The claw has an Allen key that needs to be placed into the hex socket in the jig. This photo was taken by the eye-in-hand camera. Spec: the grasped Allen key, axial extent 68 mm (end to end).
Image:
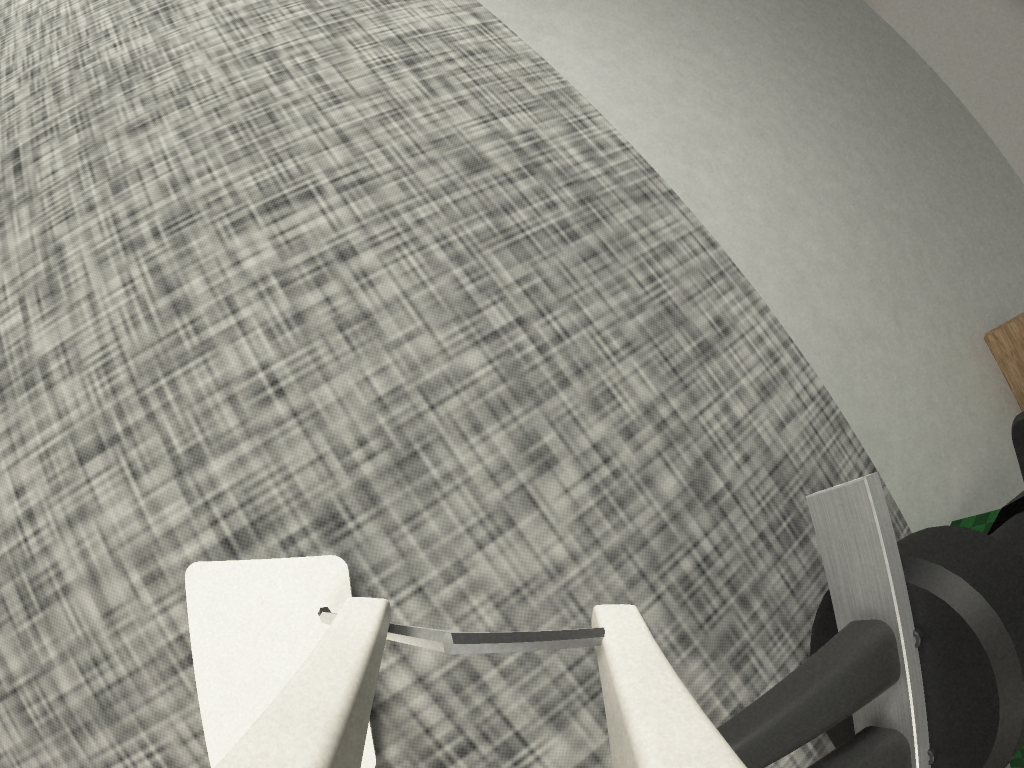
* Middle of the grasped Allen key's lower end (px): (325, 617)
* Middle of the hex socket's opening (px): (324, 613)
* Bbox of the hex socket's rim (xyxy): [317, 607, 331, 619]
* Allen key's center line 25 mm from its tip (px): (357, 624)
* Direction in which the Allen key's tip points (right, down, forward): [-0.53, 0.32, 0.79]

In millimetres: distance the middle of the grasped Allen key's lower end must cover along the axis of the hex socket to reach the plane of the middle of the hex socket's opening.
Can't tell exactly from nearly end-on: about 0 to 5 mm. A side view would help.
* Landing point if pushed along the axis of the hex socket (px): (326, 616)
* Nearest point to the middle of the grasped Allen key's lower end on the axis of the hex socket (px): (323, 613)

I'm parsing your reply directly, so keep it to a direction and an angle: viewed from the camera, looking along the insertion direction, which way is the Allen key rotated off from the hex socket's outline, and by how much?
clockwise 9°

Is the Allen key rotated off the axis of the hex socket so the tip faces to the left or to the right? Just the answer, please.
Left

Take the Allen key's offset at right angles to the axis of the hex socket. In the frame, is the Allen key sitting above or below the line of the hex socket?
Below

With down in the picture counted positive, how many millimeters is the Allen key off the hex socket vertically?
0.8 mm
